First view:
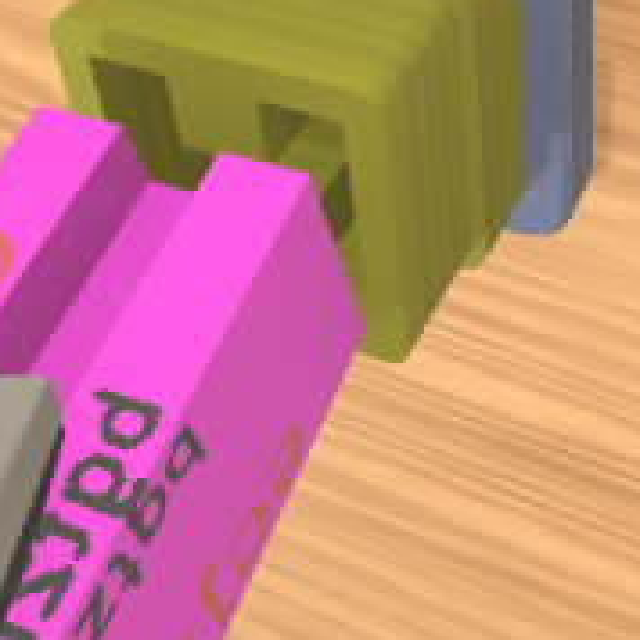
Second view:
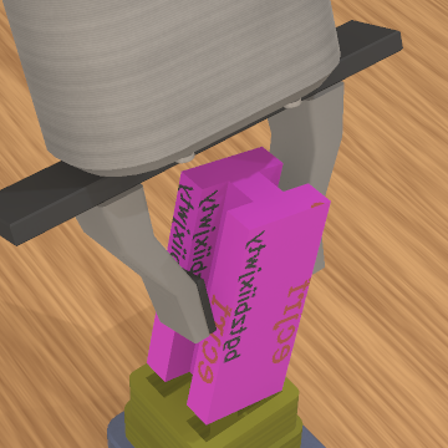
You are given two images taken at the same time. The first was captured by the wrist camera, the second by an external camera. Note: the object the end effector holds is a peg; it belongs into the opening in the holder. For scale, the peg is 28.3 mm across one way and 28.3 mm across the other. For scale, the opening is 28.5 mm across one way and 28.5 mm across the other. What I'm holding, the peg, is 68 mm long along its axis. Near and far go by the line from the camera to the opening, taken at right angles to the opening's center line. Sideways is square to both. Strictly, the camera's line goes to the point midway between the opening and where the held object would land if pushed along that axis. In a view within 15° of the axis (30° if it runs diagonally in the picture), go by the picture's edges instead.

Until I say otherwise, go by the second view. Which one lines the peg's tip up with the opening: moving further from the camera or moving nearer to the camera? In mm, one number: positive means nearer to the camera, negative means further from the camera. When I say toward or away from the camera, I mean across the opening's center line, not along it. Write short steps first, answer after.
The second view: tip at [214, 376], opening at [213, 384]
The first view: tip at [210, 222], opening at [232, 196]
Let g be the gap along the axis, d the offset away from the second view's camera, and s the offset to the right in the second view
s ≈ 0.0 mm
In the second view it looks 2.3 mm out along the axis: 0.61 g + 0.8 d = 2.3
In the first view it looks 3.2 mm out along the axis: 0.83 g + 0.05 d + 0.55 s = 3.2
Solving: g = 3.9 mm, d = -0.1 mm
Answer: -0.1

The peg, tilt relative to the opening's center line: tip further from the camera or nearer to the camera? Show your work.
Tip at [214, 376]
50 mm back along its center line: [244, 239]
If it were straight, that would be at [217, 259]
The difference has a component of 23.3 px further from the camera
At about 2.75 px/mm, that's 23.3 / 2.75 = 8.5 mm
Its back end leans asin(8.5 / 50) = 10° that way, so its tip points nearer to the camera
Answer: Nearer

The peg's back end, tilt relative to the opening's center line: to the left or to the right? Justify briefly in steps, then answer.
Tip at [214, 376]
50 mm back along its center line: [244, 239]
If it were straight, that would be at [217, 259]
The difference has a component of 27.0 px to the right
At about 3.75 px/mm, that's 27.0 / 3.75 = 7.2 mm
Its back end leans asin(7.2 / 50) = 8° that way, so its tip points to the left
Answer: Right

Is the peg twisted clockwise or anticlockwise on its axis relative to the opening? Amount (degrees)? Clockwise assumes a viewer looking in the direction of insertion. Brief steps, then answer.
Across its tip, its midline runs from [184, 347] to [244, 407]
Matched to the opening, that would run from [184, 347] to [245, 406]
So it's rolled about 1° clockwise
Answer: Clockwise, 1°
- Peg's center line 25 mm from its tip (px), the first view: [68, 467]
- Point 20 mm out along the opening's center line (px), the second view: [214, 340]
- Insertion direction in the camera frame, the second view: [-0.01, 0.74, 0.67]
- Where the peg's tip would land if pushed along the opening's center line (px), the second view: [214, 384]
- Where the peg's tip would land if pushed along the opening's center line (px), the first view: [232, 196]

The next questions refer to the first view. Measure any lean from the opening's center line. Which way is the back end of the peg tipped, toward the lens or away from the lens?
Away from the lens

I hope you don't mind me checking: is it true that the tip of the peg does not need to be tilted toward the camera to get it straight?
Yes
